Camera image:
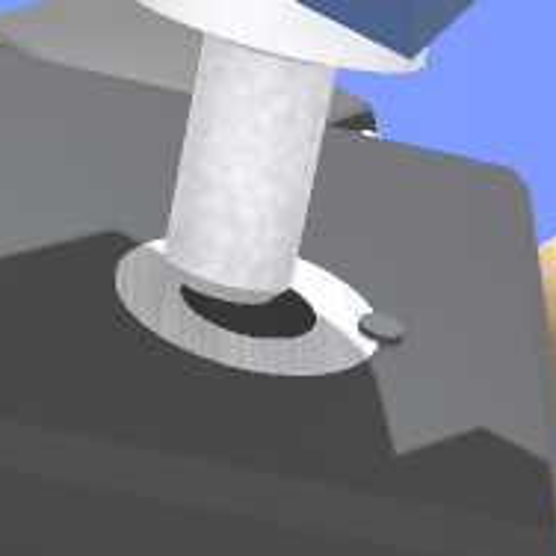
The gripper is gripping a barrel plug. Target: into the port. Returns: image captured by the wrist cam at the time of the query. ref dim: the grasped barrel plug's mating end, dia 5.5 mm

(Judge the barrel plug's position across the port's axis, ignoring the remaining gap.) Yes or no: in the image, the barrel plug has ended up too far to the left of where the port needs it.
Yes
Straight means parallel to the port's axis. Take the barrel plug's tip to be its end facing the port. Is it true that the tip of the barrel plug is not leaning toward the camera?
No
